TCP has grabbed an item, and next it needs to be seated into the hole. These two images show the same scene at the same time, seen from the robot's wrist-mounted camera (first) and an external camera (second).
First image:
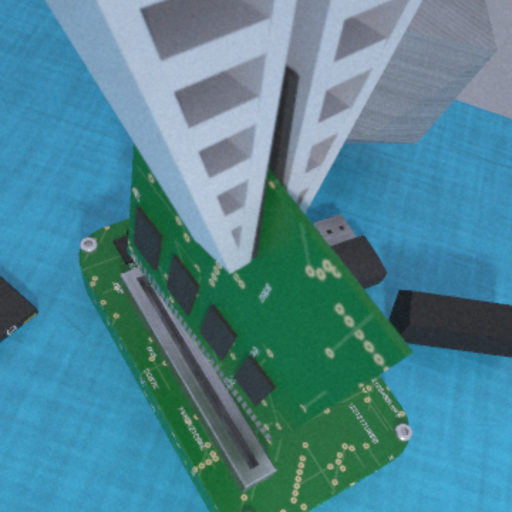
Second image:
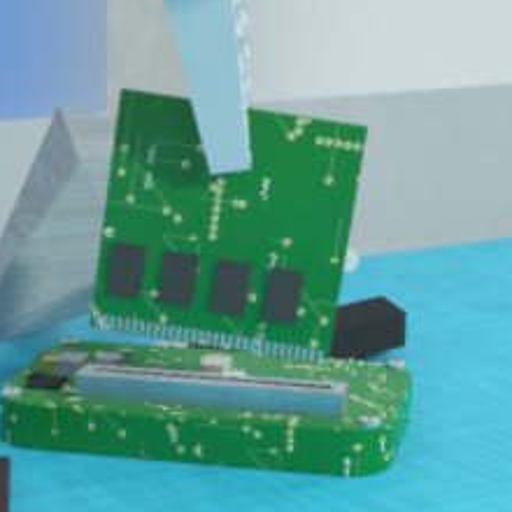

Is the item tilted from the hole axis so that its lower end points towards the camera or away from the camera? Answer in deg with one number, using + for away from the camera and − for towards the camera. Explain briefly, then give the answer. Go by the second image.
If it were straight, the item would be seen about 74° from end-on
It's seen about 74° from end-on
Its tail end leans 74 - 74 = 0°
=> 0
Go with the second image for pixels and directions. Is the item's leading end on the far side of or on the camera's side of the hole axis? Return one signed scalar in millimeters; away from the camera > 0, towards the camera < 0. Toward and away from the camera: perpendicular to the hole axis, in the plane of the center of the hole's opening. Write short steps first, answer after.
The second image: lower end at (207, 345), hole at (210, 378)
The first image: lower end at (200, 345), hole at (194, 366)
Let g be the gap along the axis, d the offset away from the second image's camera, and s the offset to the right in the second image
s ≈ -0.8 mm
In the second image it looks 8.8 mm out along the axis: 0.96 g + 0.29 d = 8.8
In the first image it looks 0.6 mm across the axis (right is positive): 0.64 d + 0.77 s = 0.6
Solving: g = 8.6 mm, d = 1.9 mm
=> 1.9
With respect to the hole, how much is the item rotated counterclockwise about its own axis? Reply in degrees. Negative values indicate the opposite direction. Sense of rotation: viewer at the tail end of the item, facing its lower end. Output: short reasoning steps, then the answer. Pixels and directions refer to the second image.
Across its lower end, its midline runs from (93, 326) to (322, 364)
Matched to the hole, that would run from (97, 322) to (321, 368)
So it's rolled about 8° counterclockwise
=> 8
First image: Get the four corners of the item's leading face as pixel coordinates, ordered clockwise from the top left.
(129, 256), (134, 253), (272, 438), (268, 442)
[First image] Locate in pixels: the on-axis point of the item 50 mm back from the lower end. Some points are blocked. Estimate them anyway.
(248, 236)
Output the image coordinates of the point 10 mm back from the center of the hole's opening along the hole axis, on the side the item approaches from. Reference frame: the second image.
(211, 342)
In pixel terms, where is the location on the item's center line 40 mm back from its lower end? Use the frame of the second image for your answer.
(230, 199)
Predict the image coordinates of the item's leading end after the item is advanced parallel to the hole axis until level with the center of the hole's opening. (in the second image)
(207, 376)
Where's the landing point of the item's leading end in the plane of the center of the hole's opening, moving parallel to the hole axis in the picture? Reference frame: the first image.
(197, 360)
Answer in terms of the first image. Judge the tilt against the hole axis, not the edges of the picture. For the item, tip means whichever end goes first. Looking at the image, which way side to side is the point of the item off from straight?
Left
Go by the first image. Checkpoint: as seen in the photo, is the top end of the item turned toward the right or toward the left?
right
